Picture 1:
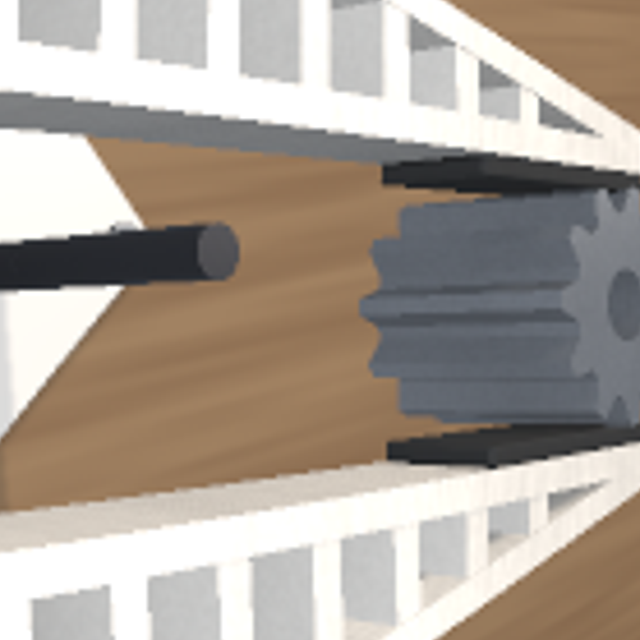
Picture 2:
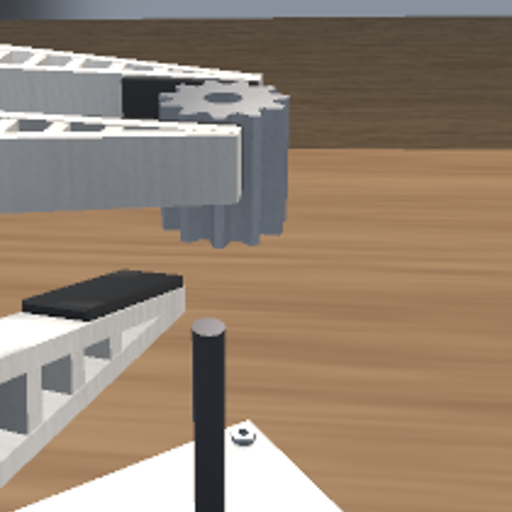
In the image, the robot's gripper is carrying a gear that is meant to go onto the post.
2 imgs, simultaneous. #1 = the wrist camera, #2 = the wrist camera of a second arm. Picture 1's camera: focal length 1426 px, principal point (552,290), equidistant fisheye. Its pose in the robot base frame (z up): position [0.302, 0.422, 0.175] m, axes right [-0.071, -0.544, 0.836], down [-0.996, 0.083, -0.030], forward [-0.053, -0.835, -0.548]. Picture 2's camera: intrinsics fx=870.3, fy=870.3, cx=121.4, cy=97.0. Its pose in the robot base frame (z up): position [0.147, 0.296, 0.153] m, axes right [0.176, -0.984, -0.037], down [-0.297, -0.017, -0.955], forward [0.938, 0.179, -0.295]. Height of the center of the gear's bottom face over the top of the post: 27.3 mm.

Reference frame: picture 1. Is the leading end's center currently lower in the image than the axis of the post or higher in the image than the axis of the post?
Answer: Lower
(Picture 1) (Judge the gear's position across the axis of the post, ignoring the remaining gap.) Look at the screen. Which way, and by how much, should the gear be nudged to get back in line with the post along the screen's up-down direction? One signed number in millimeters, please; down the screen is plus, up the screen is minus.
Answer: -8 mm
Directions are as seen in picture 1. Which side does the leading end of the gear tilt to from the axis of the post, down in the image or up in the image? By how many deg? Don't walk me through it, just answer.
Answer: 0 deg
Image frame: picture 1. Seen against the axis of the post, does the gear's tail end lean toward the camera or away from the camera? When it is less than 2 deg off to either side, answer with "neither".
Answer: neither
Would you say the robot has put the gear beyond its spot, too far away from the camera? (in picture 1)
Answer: Yes
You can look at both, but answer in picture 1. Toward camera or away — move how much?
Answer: 4 mm toward the camera.
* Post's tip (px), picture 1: (218,251)
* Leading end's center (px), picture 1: (431,312)
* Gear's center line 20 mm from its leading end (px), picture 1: (596,306)
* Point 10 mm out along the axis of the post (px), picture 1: (281,246)
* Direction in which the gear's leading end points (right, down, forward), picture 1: [-0.84, 0.04, 0.54]
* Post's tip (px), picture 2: (208,326)
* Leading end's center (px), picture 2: (222,220)
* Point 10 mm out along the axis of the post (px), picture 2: (208,282)
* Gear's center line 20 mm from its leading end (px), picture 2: (223,116)
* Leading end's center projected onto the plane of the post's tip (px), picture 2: (223,350)
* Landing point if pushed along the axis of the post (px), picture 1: (246,316)
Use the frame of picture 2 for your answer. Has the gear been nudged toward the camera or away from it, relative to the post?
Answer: Toward it
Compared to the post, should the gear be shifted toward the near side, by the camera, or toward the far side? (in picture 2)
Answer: Toward the far side, 8 mm.
